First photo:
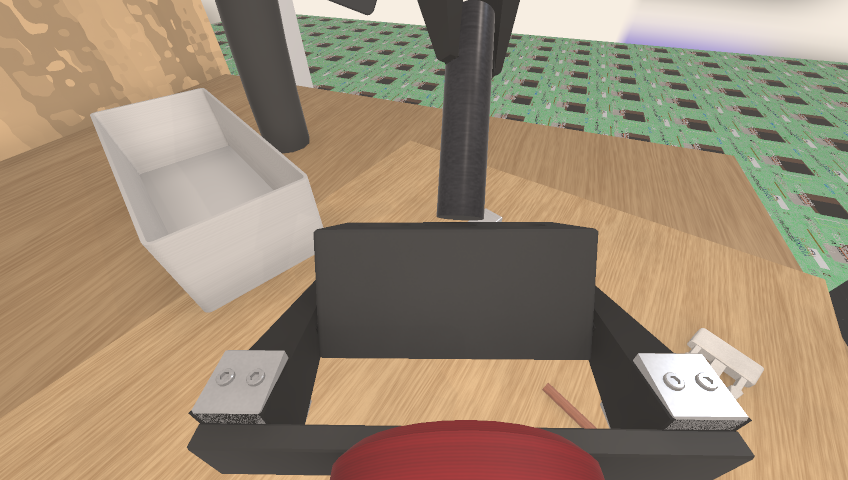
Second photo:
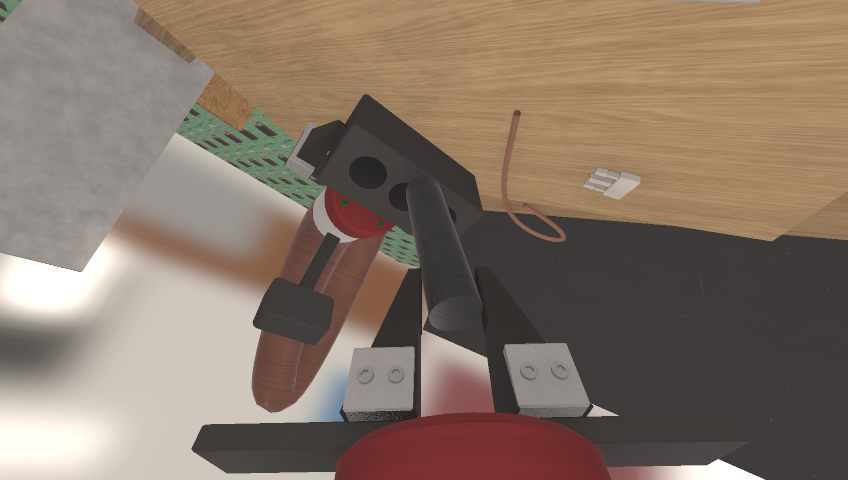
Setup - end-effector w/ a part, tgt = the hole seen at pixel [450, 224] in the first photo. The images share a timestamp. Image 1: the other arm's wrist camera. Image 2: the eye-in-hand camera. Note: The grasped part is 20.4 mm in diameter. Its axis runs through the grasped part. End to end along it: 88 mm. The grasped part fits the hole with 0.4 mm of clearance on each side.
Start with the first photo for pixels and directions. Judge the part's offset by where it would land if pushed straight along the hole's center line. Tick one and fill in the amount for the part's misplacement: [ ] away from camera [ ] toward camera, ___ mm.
Away from camera, 10.8 mm

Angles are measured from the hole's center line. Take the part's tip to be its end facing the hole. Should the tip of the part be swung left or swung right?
It should be swung right.

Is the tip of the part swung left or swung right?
It's swung left.

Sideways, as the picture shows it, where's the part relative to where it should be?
Too far right

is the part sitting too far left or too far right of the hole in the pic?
too far right

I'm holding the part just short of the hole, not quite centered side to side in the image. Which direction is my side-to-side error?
Rightward.

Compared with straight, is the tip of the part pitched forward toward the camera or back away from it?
The tip is pitched forward toward the camera.

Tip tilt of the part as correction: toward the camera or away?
As correction, the tip should be tilted 8° away from the camera.

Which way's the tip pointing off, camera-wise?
Toward the camera.
